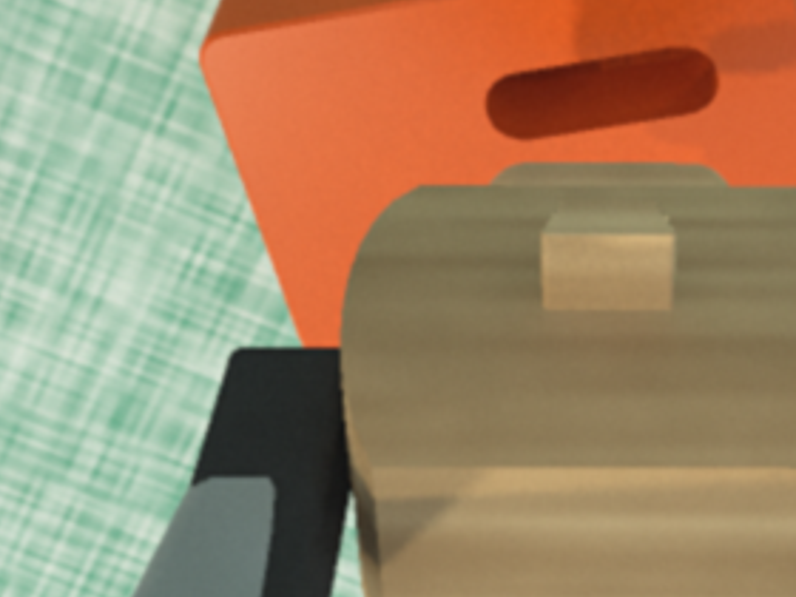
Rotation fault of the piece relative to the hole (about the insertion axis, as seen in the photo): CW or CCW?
CW
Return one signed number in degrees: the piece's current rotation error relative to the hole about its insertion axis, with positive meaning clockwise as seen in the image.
11
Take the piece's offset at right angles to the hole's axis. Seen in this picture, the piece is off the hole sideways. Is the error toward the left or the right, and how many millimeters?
Toward the right, 1 mm
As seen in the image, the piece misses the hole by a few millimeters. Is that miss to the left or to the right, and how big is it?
To the right, 1 mm
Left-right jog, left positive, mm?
1 mm
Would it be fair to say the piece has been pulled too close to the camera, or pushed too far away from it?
pushed
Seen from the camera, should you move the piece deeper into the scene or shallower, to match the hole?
Shallower
